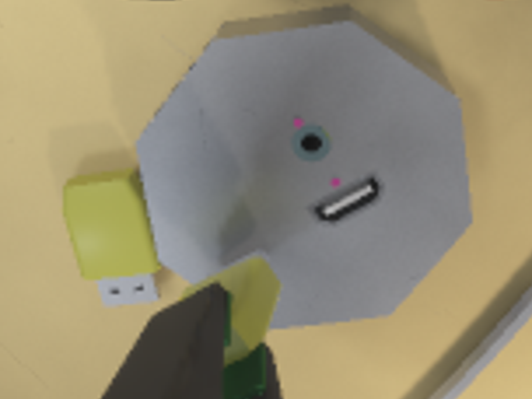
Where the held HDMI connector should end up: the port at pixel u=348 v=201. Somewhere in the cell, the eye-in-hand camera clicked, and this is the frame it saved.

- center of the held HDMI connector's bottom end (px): (240, 268)
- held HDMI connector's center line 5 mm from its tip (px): (235, 279)
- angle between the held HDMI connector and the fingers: 11°
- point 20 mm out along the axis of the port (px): (351, 241)
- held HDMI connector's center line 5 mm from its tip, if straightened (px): (238, 279)
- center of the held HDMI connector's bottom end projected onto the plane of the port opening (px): (242, 261)
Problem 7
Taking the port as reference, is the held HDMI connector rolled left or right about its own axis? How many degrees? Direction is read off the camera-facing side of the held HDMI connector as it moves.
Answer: 1° left
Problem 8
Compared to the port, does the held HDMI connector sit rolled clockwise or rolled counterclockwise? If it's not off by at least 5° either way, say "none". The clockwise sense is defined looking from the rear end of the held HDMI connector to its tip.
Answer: none
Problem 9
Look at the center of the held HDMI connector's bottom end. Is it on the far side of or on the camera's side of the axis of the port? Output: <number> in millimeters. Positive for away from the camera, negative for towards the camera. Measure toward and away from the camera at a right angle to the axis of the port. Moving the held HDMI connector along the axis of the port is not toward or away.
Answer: 16.0
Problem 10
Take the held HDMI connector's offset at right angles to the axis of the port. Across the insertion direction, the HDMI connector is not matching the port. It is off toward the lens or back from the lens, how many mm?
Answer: Back from the lens, 16.0 mm.
